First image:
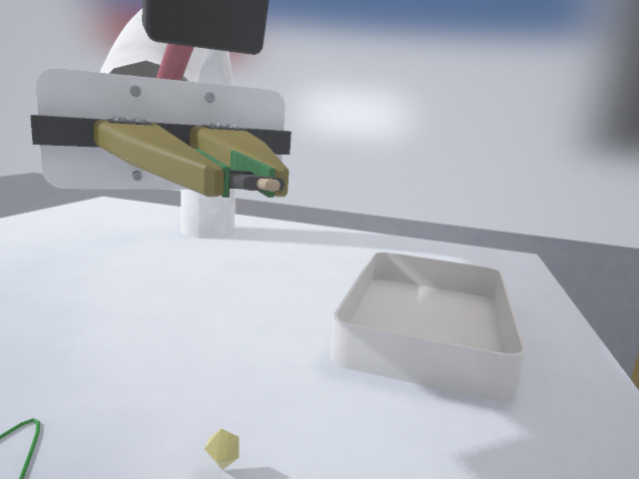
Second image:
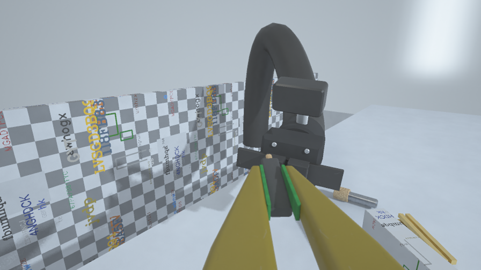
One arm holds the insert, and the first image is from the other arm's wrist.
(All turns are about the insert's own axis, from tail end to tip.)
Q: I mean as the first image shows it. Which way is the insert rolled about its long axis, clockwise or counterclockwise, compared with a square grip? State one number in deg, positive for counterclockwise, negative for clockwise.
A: -1
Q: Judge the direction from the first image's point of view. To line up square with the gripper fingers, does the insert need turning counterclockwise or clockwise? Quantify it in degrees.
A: counterclockwise, 1°
